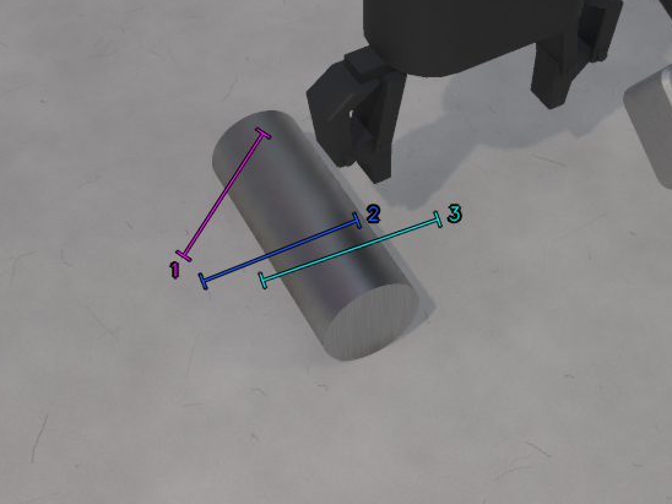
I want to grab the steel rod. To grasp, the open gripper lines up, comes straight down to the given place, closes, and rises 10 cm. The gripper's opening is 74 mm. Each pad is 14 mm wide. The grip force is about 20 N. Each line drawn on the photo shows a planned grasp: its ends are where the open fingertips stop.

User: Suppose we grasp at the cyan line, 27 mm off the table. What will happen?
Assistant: It slips out of the fingers as they lift.
